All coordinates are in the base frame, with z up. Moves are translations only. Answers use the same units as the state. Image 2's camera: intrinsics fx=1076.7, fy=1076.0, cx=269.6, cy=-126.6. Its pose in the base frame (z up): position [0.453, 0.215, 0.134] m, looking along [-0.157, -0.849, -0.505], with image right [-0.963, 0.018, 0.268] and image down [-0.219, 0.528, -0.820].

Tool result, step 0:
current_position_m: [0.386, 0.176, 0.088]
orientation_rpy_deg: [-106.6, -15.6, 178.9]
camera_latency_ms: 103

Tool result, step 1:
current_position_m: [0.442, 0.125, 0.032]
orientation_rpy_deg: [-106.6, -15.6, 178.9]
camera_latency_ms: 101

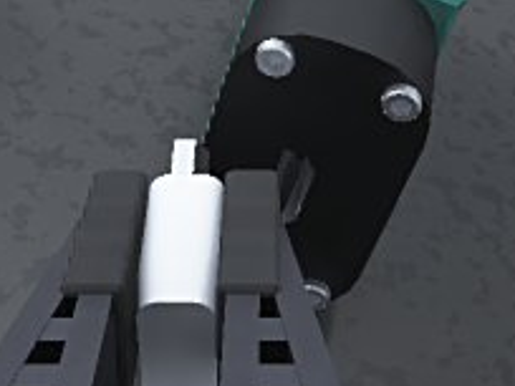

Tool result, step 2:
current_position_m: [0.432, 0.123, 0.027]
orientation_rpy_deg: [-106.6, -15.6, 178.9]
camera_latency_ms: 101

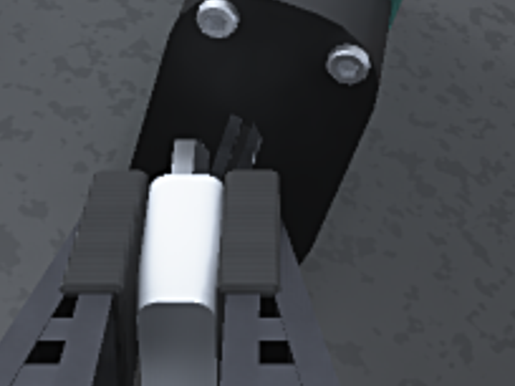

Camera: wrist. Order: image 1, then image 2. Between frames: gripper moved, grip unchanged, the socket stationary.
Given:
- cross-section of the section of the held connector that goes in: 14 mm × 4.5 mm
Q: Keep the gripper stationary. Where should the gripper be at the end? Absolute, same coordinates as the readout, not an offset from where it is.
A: [0.432, 0.123, 0.027]
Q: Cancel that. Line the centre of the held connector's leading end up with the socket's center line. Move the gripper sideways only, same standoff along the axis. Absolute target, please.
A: [0.428, 0.124, 0.028]
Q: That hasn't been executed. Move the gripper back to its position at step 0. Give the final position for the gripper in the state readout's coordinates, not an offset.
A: [0.386, 0.176, 0.088]
